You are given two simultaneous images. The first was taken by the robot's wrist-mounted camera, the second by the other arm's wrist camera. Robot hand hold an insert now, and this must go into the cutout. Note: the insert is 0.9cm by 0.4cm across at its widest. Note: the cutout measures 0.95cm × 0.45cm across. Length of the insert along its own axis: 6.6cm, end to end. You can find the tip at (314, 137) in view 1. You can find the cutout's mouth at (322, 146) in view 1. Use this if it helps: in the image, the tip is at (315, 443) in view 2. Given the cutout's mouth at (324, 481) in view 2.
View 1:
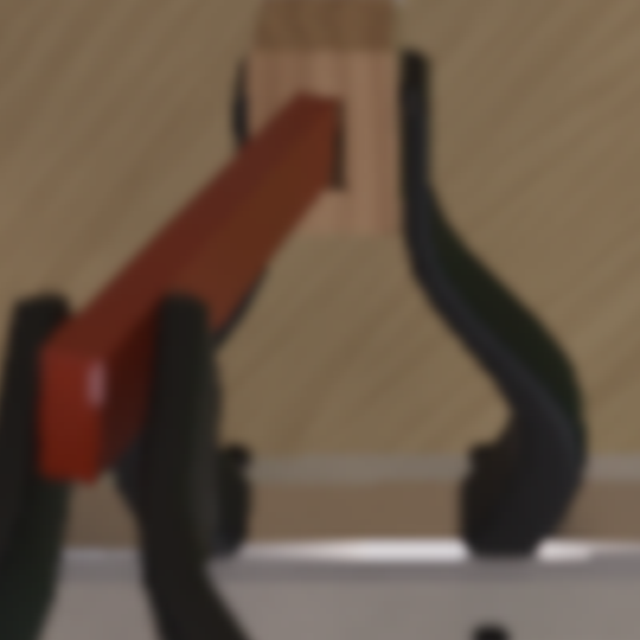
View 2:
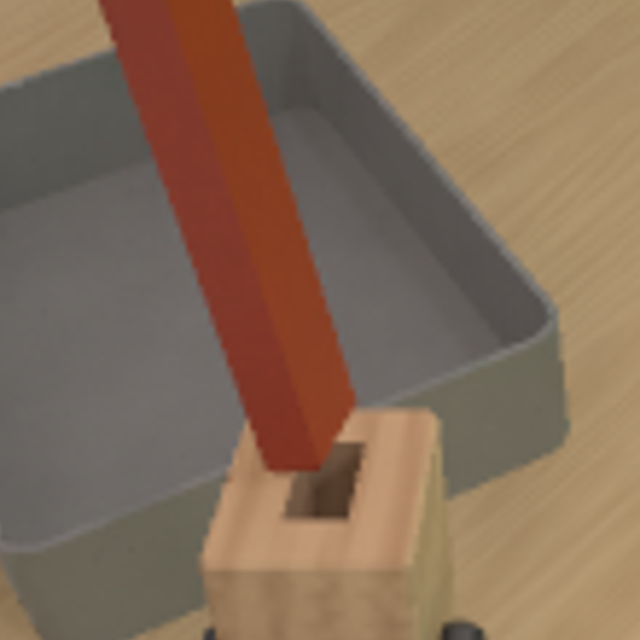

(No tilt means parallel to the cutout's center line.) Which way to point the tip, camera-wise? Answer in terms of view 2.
Away from the camera.
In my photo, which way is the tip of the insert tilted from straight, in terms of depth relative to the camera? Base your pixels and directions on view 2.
Toward the camera
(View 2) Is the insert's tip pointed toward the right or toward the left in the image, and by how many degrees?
Toward the right, 9°
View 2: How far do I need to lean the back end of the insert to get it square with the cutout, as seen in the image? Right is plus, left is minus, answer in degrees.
9°
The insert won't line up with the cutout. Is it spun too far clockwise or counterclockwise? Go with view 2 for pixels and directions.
It's spun 7° too far clockwise.
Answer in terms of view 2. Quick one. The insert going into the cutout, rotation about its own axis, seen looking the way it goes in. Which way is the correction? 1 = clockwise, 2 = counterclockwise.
2
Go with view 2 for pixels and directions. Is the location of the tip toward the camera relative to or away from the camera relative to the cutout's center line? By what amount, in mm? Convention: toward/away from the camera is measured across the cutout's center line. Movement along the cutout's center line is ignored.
1.8 mm away
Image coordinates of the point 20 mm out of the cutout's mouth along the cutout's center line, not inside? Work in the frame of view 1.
(309, 228)
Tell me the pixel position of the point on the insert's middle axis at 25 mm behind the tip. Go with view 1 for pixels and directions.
(243, 219)
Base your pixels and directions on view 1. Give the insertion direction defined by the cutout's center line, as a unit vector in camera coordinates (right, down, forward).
[-0.01, -0.44, 0.90]
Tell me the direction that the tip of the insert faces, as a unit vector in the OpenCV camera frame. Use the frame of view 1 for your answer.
[0.16, -0.36, 0.92]
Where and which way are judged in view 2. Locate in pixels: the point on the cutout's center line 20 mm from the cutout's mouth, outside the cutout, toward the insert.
(282, 210)
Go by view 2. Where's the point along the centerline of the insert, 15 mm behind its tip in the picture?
(247, 238)
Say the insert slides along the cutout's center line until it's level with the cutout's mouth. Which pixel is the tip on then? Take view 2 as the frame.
(319, 467)
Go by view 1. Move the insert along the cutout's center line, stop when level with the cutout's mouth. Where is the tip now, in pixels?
(315, 130)
